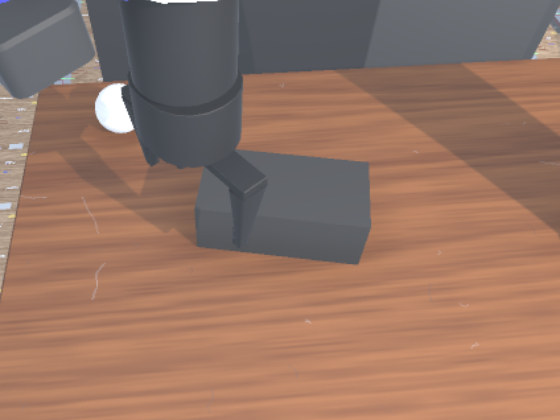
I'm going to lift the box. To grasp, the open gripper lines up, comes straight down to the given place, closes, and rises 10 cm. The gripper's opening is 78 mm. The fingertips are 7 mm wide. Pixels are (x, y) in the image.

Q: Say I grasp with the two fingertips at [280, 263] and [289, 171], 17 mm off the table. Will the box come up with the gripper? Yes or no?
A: Yes
